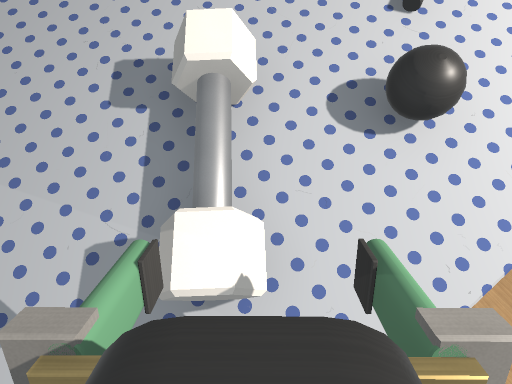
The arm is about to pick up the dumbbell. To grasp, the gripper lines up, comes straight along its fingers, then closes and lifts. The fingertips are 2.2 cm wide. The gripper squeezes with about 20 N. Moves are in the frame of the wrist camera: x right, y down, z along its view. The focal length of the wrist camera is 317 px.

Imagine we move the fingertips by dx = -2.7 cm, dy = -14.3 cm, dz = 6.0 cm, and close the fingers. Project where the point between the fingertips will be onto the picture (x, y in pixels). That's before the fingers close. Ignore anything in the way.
(212, 0)

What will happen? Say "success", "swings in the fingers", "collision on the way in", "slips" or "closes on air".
closes on air

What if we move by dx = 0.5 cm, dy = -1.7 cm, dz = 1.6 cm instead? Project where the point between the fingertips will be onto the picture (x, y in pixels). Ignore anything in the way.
(268, 217)
